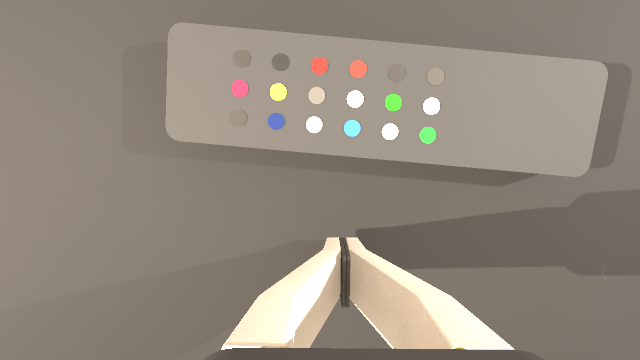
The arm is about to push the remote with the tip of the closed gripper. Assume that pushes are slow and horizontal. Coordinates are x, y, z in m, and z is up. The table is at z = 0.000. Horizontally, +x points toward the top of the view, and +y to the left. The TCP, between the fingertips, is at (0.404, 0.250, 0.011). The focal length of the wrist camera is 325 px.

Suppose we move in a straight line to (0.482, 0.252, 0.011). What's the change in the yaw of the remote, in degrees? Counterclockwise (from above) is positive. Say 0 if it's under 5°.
-23
